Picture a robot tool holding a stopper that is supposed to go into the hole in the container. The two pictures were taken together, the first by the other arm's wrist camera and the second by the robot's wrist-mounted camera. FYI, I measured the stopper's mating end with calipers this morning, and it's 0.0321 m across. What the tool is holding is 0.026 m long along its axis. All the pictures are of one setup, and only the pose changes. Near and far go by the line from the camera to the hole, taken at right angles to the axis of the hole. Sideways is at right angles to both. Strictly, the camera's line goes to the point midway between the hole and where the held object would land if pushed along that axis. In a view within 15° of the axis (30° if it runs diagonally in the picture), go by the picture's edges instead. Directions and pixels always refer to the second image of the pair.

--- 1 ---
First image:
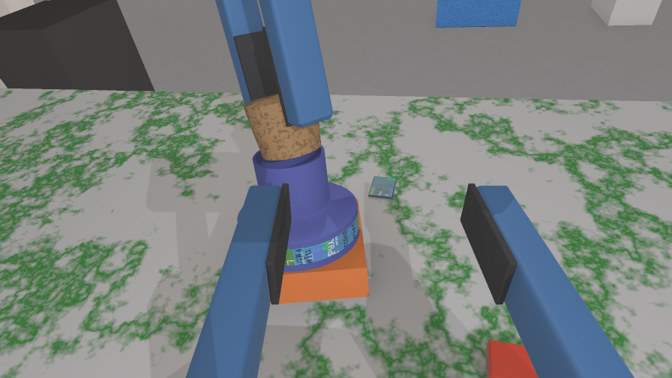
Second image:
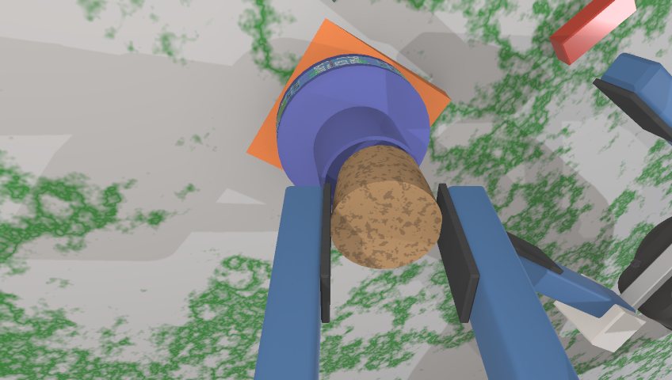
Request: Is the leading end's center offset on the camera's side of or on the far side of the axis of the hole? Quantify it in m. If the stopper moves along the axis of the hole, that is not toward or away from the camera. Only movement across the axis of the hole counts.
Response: 0.0001 m to the camera's side

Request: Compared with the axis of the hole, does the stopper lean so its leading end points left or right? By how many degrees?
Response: 8° right
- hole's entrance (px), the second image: [370, 181]
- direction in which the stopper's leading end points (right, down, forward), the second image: [0.00, -0.56, 0.83]
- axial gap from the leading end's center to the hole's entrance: 0.0022 m

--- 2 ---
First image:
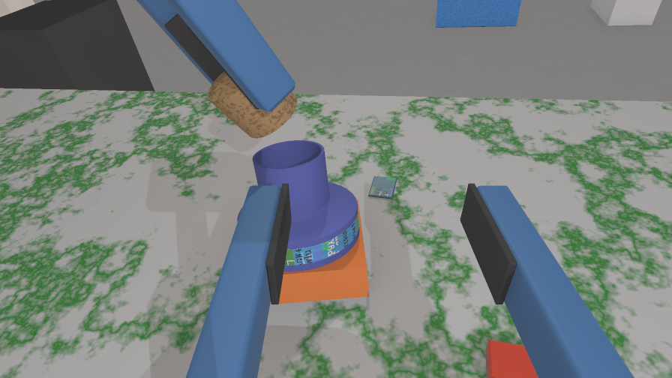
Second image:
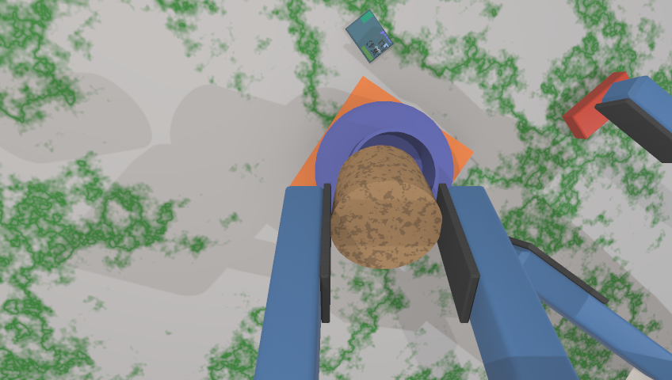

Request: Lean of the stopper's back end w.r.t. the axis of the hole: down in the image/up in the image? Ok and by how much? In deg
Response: 30° down

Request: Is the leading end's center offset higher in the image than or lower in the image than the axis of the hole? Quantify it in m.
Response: 0.0021 m lower

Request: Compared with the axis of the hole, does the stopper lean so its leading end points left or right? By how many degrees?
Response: 0°
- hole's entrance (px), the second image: [393, 174]
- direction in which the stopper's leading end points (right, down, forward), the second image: [0.00, -0.56, 0.83]
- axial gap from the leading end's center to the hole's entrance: 0.0182 m

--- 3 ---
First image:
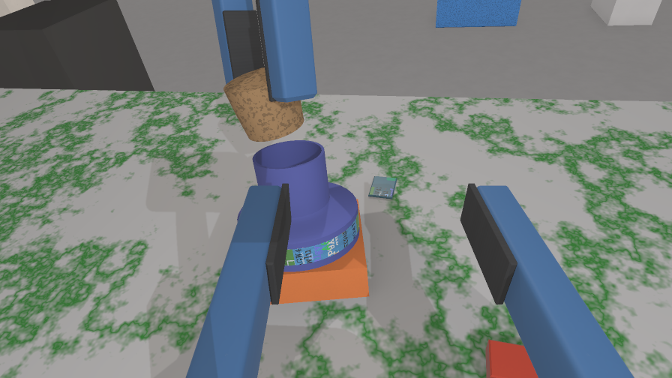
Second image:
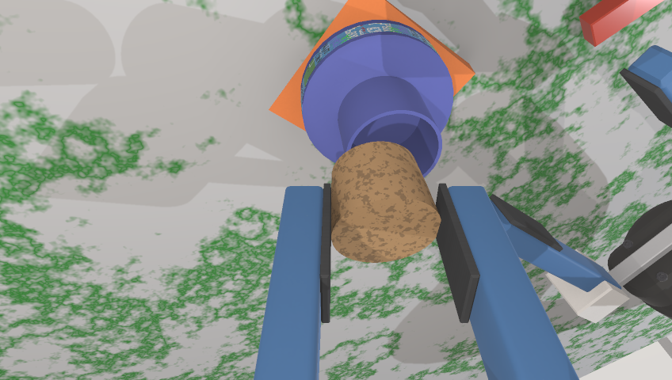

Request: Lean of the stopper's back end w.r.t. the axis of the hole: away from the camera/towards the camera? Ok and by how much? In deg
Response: 9° away

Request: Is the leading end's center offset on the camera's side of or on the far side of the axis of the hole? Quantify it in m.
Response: 0.0036 m to the camera's side

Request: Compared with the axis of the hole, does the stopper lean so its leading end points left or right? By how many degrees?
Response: 4° right
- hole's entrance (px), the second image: [394, 153]
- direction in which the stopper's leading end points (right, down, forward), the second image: [-0.10, -0.76, 0.65]
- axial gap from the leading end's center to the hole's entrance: 0.0113 m

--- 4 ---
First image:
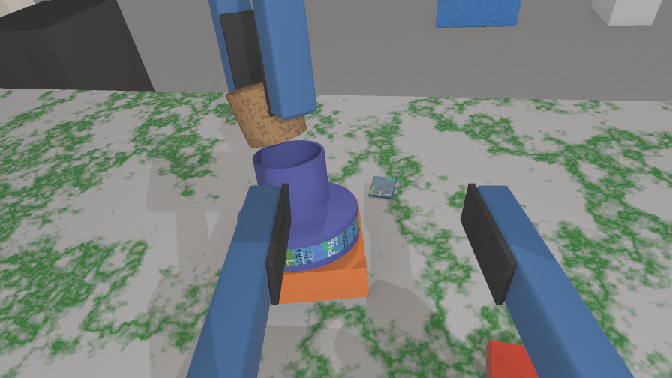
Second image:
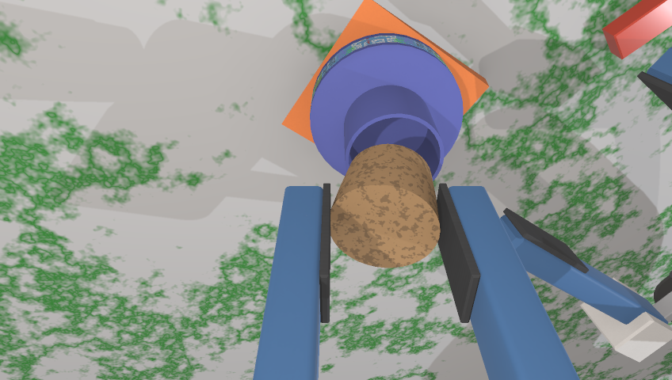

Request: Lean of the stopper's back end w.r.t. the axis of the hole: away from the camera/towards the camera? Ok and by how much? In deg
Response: 2° away

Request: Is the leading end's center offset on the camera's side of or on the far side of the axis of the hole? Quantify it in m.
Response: 0.0022 m to the far side

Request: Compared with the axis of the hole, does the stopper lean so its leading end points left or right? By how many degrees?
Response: 10° right
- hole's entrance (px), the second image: [394, 159]
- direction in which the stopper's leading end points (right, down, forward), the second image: [0.17, -0.61, 0.77]
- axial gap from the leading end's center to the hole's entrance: 0.0089 m

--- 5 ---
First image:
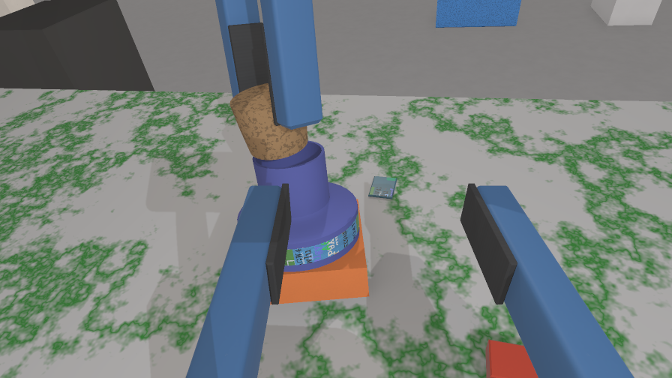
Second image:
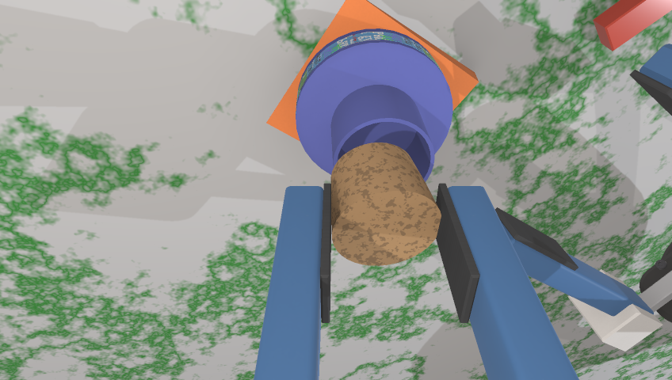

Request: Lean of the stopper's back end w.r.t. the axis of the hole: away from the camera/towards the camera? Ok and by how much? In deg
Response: 7° away

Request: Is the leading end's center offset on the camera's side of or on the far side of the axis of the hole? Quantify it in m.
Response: 0.0014 m to the far side

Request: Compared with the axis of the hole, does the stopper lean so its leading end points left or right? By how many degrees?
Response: 3° left
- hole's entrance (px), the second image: [383, 163]
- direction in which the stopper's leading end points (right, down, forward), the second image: [-0.11, -0.68, 0.72]
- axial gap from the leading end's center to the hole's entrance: 0.0043 m
